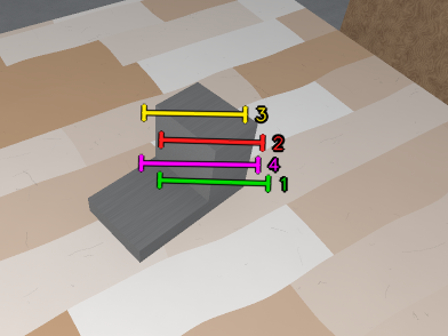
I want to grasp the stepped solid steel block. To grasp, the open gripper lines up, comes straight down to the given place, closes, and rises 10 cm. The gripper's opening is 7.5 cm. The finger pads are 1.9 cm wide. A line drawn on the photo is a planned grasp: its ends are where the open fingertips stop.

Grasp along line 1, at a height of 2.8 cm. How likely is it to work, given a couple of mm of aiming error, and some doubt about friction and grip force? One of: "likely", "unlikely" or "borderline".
unlikely
